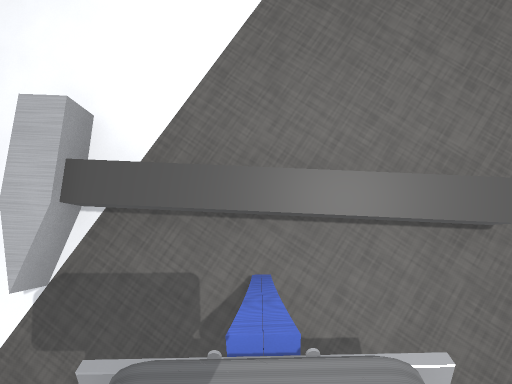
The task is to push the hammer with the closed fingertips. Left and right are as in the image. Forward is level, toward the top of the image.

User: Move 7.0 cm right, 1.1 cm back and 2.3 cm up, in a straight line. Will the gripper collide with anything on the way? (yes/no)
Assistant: no

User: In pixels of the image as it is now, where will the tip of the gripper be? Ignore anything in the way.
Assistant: [410, 307]

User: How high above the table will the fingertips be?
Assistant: 2.7 cm
